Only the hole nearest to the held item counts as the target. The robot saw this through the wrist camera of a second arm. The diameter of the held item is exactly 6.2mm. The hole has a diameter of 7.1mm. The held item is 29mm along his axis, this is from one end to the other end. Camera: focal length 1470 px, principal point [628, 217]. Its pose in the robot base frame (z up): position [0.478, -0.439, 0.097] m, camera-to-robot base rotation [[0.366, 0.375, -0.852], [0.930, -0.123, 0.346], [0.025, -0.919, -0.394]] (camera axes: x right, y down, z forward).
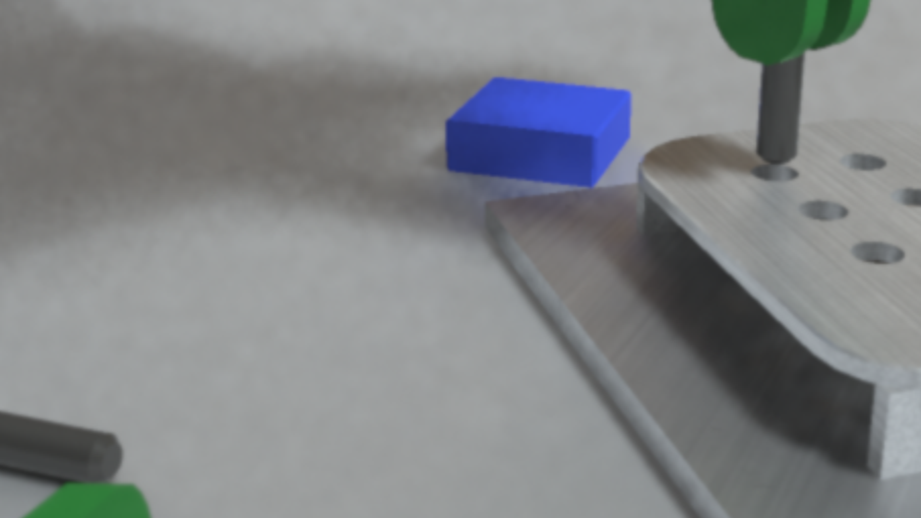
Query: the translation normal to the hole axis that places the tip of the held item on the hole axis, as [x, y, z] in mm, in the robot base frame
[0.0, -0.1, 0.0]
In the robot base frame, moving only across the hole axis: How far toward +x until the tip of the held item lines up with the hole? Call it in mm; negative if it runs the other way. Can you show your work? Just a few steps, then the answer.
Move to the right ≈ -0.1 mm, along [0.47, 0.88, 0.00]
Move further from the camera ≈ -0.1 mm, along [-0.88, 0.47, 0.00]
x: -0.1 × 0.47 + -0.1 × -0.88 = 0.0 mm
Answer: 0.0
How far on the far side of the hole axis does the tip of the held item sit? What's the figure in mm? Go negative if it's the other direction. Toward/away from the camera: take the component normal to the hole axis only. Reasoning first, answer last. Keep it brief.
Leading end at [776, 159], hole at [774, 172]
Gap along the axis ≈ 2.1 mm
Pushed straight in, it lands at [775, 172]
Its miss has a component of 0.2 px further from the camera
Scale that way ≈ 2.45 px/mm
Offset = 0.2 / 2.45 = 0.1 mm
Answer: 0.1
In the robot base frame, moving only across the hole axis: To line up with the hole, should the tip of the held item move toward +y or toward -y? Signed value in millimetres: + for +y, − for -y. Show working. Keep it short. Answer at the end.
Move to the right ≈ -0.1 mm, along [0.47, 0.88, 0.00]
Move further from the camera ≈ -0.1 mm, along [-0.88, 0.47, 0.00]
y: -0.1 × 0.88 + -0.1 × 0.47 = -0.1 mm
Answer: -0.1
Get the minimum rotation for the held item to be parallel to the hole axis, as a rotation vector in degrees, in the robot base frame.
[0, 0, 0]
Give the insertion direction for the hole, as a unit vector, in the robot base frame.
[0.00, 0.00, -1.00]
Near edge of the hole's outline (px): [774, 181]
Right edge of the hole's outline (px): [798, 174]
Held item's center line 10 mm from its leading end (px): [780, 95]
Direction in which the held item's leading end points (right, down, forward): [-0.03, 0.92, 0.40]
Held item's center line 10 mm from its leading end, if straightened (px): [780, 95]
